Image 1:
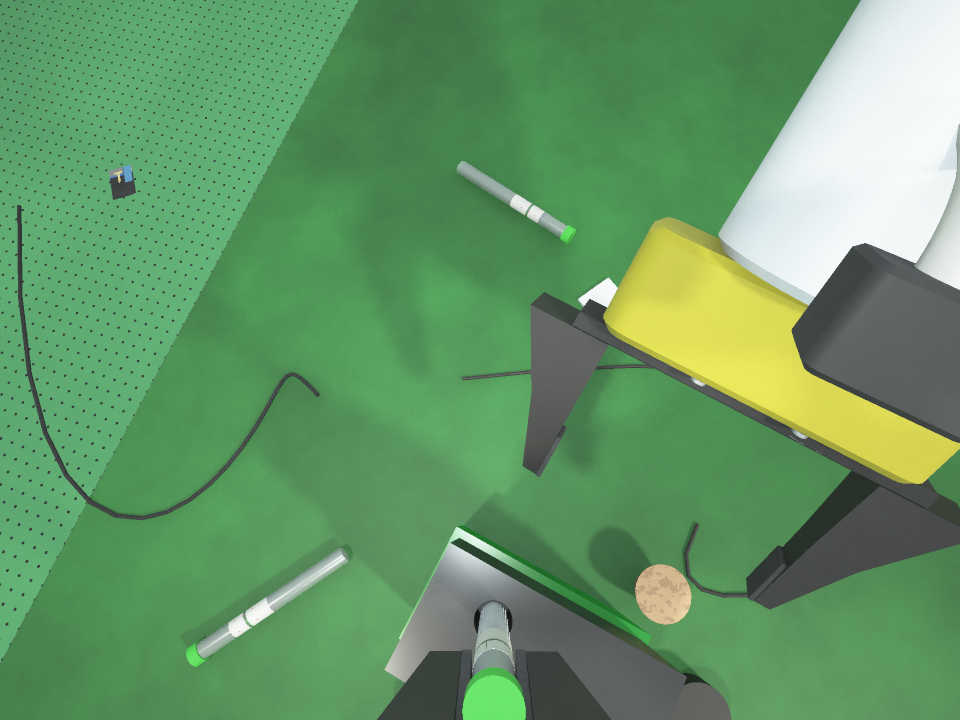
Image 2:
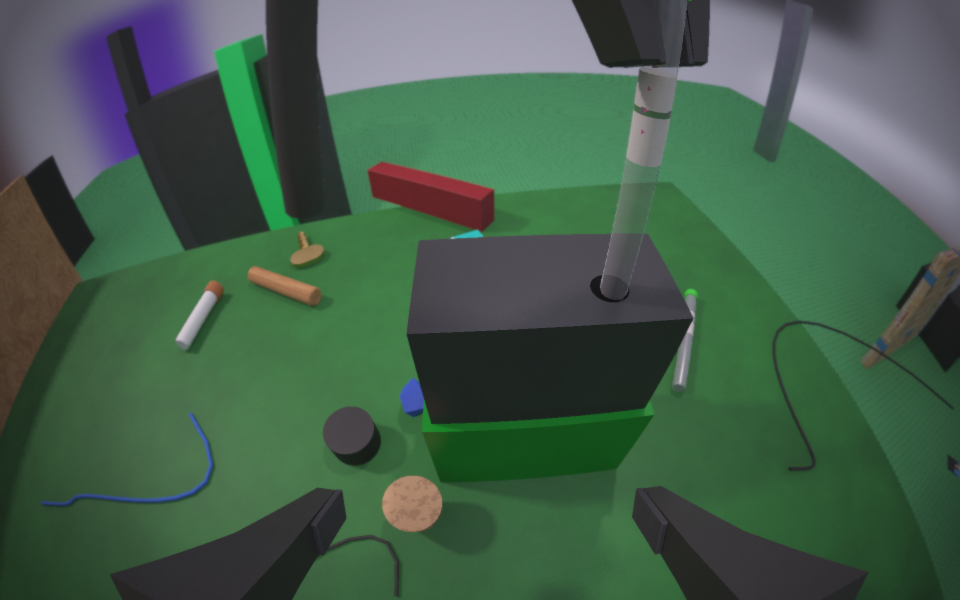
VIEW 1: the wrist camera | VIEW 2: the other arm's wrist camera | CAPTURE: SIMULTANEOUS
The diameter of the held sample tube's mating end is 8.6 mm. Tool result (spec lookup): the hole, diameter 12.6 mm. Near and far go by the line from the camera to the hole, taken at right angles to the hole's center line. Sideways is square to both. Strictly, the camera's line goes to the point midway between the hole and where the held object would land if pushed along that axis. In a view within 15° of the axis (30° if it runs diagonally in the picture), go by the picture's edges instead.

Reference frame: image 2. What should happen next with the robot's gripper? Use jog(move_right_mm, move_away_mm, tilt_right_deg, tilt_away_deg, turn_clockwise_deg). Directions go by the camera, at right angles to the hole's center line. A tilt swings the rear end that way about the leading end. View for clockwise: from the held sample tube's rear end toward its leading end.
jog(-1.2, 1.0, 0, 0, 0)
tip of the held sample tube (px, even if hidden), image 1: (493, 616)
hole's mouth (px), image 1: (493, 621)
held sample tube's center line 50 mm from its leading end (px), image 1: (493, 653)
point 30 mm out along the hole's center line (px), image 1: (493, 641)
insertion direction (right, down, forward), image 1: [0.02, 0.29, 0.96]
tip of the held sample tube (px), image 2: (613, 290)
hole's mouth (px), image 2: (609, 288)
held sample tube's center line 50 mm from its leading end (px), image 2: (648, 135)
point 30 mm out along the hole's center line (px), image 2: (629, 204)
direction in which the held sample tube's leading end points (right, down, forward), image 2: [0.03, 0.71, 0.70]
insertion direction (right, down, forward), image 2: [0.03, 0.71, 0.70]
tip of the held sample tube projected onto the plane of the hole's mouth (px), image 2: (613, 291)
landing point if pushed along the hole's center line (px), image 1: (493, 616)
